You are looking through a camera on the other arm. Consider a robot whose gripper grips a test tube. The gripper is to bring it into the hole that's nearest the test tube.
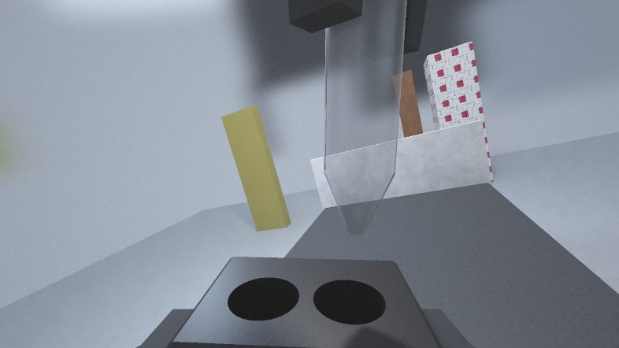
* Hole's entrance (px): (348, 299)
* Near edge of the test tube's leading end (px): (356, 234)
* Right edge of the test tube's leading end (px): (364, 232)
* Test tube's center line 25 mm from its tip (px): (359, 150)
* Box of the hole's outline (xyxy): [313, 279, 385, 324]
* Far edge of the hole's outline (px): (349, 280)
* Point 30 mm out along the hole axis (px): (352, 212)
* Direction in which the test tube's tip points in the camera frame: [0.00, 0.98, 0.20]
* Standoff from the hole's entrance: 24.2 mm
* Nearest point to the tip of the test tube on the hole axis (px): (351, 229)
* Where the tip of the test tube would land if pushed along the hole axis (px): (353, 302)
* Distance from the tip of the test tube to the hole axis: 1.9 mm
